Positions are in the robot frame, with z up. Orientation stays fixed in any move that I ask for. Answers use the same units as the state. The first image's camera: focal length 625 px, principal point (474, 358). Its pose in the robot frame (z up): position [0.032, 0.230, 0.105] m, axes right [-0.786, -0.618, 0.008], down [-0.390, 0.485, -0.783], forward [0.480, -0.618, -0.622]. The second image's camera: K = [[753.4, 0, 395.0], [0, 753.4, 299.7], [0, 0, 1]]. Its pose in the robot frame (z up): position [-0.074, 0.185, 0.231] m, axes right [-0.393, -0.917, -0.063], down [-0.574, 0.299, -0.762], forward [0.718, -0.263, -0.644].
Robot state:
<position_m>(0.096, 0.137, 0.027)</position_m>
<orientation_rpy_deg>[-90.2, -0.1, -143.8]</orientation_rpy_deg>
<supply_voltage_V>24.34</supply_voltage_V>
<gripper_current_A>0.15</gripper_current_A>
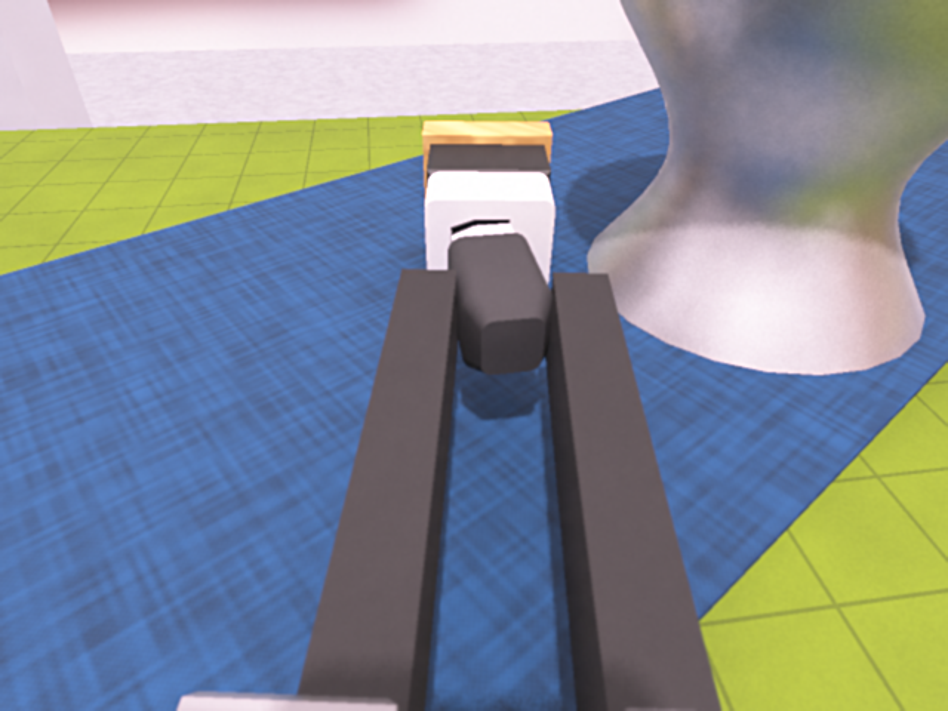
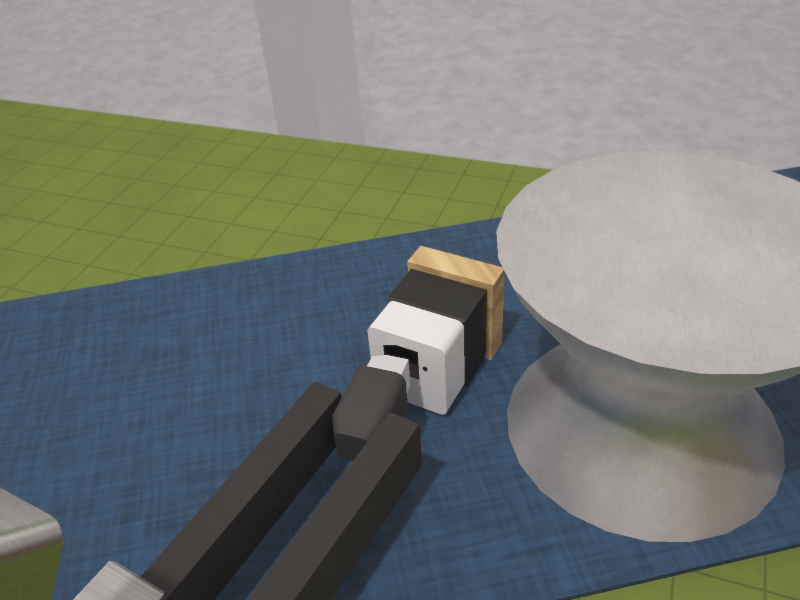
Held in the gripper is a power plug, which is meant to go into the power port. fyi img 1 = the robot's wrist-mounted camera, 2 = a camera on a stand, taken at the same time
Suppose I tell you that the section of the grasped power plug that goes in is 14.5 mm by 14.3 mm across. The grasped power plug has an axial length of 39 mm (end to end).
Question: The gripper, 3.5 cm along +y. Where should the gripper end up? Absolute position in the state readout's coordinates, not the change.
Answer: (0.096, 0.172, 0.027)
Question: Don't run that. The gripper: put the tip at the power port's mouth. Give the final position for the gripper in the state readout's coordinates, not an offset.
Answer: (0.101, 0.131, 0.025)
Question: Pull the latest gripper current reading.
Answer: 0.15 A
